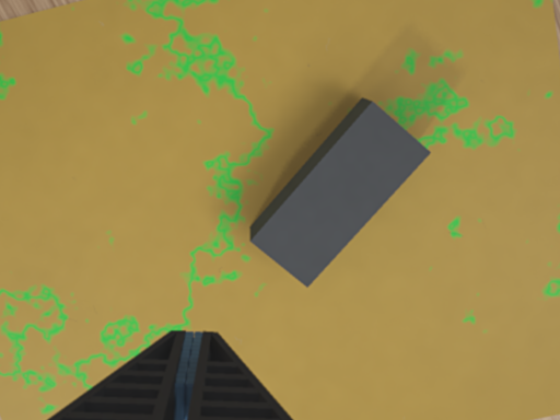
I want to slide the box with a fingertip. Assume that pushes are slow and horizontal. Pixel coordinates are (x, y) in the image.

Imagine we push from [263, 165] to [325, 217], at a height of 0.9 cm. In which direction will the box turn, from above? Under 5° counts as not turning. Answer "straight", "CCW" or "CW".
CCW
